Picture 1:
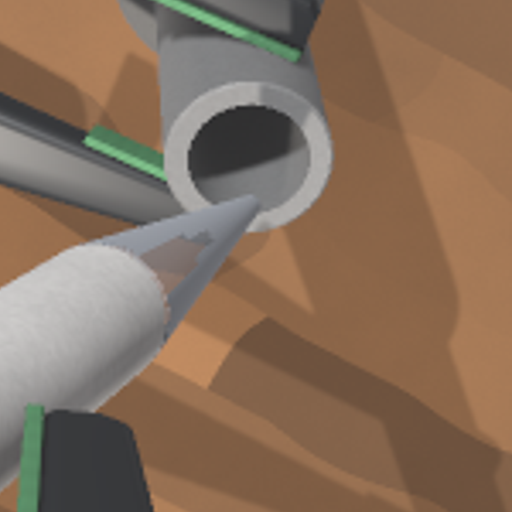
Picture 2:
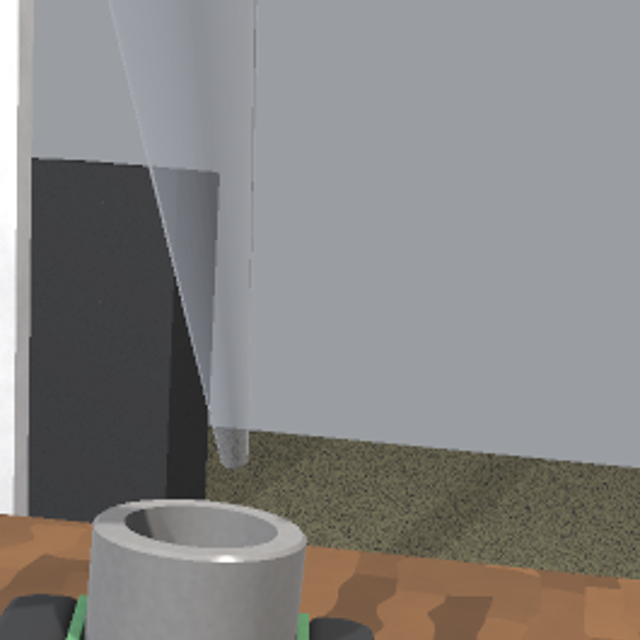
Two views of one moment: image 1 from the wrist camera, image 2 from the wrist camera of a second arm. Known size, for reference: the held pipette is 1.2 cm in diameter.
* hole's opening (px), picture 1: (249, 160)
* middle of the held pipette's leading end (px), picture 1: (250, 205)
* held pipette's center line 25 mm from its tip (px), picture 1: (182, 254)
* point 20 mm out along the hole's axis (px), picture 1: (262, 250)
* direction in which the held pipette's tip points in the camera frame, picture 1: [0.26, -0.18, 0.95]
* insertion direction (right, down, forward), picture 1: [-0.06, -0.47, 0.88]
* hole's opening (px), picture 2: (201, 525)
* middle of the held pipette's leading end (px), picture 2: (234, 460)
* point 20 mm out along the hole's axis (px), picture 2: (222, 304)
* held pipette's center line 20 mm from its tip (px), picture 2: (212, 260)
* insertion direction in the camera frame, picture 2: [-0.12, 0.97, 0.21]
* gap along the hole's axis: 6.2 mm
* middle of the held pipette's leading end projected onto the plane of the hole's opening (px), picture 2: (228, 526)
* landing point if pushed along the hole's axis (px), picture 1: (246, 179)
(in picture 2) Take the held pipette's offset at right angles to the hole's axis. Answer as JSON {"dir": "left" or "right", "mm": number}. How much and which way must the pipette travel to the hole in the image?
{"dir": "left", "mm": 2.4}
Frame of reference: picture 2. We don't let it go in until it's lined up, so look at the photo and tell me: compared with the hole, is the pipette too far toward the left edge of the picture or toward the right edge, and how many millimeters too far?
Toward the right edge, 2.4 mm
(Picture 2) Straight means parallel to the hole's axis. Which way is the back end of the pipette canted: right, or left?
It's canted left.
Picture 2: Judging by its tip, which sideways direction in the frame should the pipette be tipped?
Left
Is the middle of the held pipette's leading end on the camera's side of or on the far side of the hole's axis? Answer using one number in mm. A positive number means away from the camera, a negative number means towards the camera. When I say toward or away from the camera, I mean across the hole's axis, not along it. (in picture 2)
0.5
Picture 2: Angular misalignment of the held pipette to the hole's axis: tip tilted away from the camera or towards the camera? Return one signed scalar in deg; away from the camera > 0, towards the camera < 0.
24
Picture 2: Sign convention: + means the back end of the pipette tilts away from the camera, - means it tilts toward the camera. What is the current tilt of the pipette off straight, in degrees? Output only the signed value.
-24
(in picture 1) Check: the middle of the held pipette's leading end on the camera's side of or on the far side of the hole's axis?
far side
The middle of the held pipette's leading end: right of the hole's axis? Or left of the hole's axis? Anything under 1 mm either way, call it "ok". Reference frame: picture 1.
ok
